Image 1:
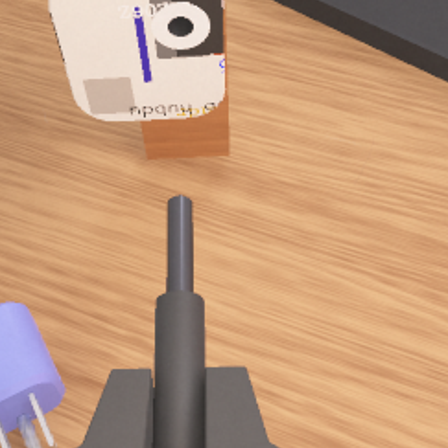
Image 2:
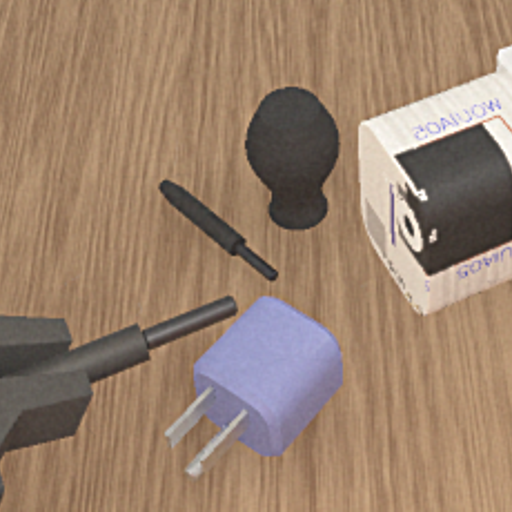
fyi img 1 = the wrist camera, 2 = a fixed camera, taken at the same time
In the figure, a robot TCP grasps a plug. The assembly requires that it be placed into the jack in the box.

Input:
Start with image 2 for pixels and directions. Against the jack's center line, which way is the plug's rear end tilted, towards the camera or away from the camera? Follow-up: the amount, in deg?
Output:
0°

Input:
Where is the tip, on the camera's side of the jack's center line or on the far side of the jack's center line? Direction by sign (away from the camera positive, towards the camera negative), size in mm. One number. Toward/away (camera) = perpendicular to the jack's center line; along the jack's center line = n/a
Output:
+2.1

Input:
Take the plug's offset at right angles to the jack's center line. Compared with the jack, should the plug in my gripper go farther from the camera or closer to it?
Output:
It should go closer to the camera.

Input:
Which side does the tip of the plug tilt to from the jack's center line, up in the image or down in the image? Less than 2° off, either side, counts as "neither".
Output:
neither
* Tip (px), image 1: [180, 200]
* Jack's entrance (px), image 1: [180, 26]
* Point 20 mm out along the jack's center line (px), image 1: [180, 109]
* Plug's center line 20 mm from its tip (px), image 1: [180, 314]
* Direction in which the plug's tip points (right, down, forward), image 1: [0.01, -0.85, 0.53]
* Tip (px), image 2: [235, 304]
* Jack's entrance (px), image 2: [409, 225]
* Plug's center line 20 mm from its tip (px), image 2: [132, 345]
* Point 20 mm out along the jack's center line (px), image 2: [315, 263]
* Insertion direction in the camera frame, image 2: [0.89, -0.29, 0.34]
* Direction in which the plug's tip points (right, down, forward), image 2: [0.89, -0.29, 0.34]
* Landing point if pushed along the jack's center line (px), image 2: [408, 233]
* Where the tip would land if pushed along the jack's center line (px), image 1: [180, 37]

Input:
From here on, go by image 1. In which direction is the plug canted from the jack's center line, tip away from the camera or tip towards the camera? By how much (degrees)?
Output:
0°
